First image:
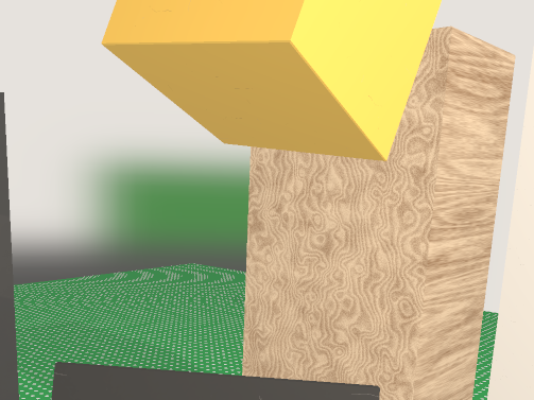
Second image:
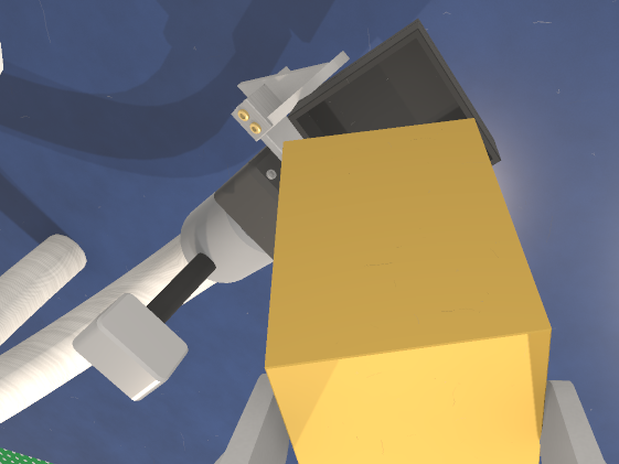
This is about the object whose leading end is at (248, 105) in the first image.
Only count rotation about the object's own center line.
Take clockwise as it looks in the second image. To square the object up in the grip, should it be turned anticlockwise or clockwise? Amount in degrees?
clockwise, 5.0°
